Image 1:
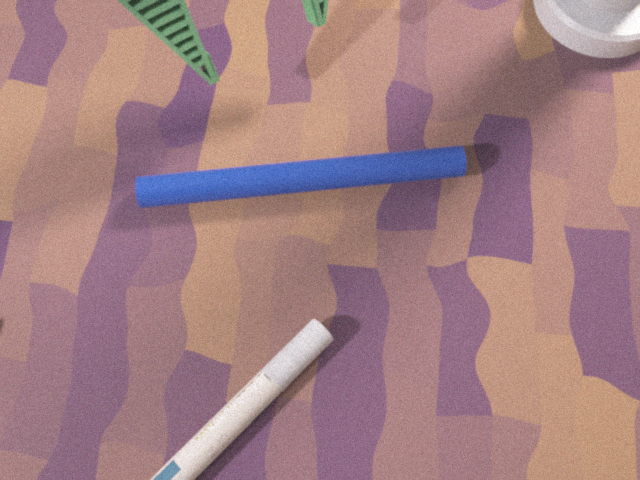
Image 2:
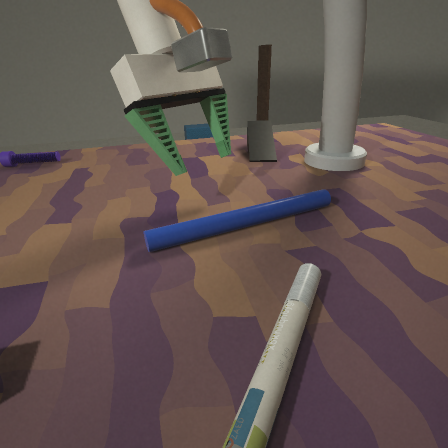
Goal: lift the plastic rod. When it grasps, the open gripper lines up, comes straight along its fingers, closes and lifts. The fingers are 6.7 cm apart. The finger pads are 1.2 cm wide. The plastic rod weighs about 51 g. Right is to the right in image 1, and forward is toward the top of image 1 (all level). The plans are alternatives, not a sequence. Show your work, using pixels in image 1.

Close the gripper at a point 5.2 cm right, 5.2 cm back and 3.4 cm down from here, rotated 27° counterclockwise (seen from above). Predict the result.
Open fingertips: (325, 199) and (378, 114)
Their height above the table: 1.3 cm
Way in: clear.
The fingers overlap it by 1.0 cm from their tips.
They meet a corner or a slope.
That's too steep for friction to hold.
Answer: It slips out of the fingers as they lift.

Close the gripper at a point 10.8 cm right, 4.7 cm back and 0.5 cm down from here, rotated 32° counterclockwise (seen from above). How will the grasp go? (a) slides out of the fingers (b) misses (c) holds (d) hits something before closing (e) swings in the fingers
Open fingertips: (431, 171) and (472, 78)
Their height above the table: 4.2 cm
Way in: clear.
Between the pads: nothing. They close 2.2 cm short of it.
Answer: b

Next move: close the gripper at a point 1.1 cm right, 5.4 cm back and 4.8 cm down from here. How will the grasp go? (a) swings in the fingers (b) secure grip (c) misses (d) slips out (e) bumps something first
Open fingertips: (239, 195) and (329, 142)
Their height above the table: -0.1 cm
Way in: a finger hits the plastic rod at (217, 172).
Answer: e

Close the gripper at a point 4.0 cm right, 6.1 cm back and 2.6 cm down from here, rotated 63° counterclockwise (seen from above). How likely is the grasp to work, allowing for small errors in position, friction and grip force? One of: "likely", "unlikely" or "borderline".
Open fingertips: (326, 114) and (339, 214)
Their height above the table: 2.0 cm
Way in: clear.
The fingers overlap it by 0.2 cm from their tips.
They meet a corner or a slope.
That's too steep for friction to hold.
Answer: unlikely

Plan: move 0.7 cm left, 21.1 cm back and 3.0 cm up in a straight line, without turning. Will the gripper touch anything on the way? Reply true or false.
Path of the gripper's tip: (265, 49) to (230, 410)
Height above the table: 4.7 cm to 7.6 cm
Nothing is in the way.
Answer: false
